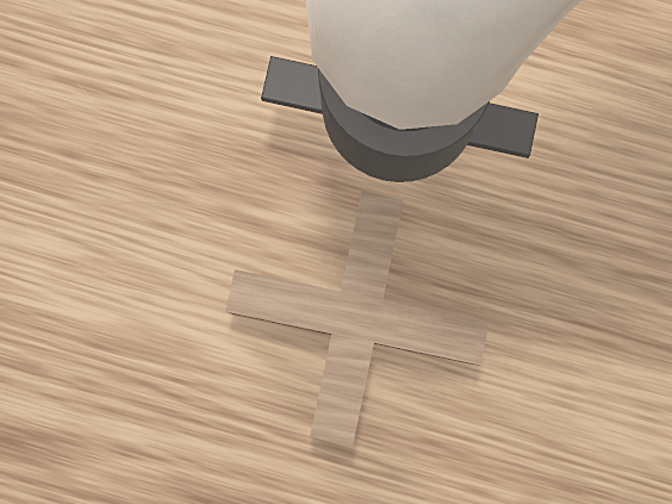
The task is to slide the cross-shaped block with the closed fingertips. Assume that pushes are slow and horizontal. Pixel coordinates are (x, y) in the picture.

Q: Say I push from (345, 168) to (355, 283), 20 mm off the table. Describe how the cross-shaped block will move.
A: It slides, and turns clockwise by about 10° (seen from above).
